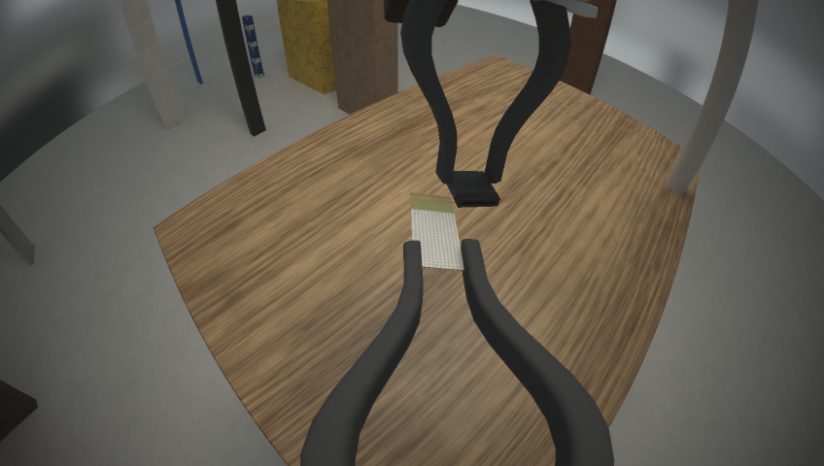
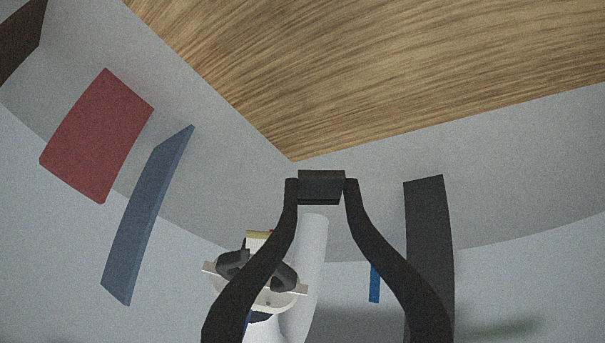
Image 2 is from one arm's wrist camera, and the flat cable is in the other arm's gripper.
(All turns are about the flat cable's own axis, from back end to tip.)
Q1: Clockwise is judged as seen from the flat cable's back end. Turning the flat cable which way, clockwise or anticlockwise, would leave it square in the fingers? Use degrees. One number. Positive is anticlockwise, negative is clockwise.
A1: 10
